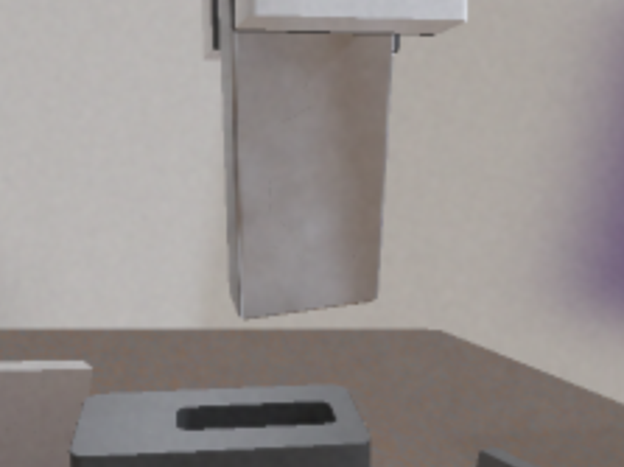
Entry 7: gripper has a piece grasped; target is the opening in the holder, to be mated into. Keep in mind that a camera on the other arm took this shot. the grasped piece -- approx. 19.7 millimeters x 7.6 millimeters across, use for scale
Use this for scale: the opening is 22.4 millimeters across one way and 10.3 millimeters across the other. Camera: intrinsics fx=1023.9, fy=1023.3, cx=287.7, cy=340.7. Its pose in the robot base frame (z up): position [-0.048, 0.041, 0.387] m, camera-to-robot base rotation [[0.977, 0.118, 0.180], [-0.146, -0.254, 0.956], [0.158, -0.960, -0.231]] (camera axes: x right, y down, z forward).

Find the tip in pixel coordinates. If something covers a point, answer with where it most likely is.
(303, 300)
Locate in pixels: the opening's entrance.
(255, 415)
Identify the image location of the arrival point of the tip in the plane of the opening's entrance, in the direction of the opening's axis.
(304, 413)
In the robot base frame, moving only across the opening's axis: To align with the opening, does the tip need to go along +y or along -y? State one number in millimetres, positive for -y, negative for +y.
-0.4
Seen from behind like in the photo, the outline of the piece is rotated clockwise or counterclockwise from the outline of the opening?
counterclockwise
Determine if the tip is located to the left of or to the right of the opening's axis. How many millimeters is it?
right, 7.0 mm
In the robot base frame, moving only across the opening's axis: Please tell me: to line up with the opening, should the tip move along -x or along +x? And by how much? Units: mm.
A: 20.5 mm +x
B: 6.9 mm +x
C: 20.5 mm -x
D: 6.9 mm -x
D
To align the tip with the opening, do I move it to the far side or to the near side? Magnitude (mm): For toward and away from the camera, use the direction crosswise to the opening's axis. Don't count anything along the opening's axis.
near side, 0.6 mm
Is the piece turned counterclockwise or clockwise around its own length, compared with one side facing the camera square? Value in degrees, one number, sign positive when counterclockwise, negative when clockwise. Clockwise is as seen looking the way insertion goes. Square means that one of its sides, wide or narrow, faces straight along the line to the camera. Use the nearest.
16
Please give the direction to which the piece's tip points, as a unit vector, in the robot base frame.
[0.20, 0.35, -0.92]
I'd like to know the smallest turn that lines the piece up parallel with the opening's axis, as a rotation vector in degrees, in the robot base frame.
[-20, 2, -4]
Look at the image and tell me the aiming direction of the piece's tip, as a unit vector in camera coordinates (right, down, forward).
[0.00, 0.82, 0.58]
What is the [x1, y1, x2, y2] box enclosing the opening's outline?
[175, 400, 338, 431]
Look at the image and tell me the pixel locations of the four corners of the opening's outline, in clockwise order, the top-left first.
(176, 407), (328, 400), (338, 423), (175, 431)
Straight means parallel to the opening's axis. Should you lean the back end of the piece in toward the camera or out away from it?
away
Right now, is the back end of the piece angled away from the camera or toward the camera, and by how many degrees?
Toward the camera, 20 degrees
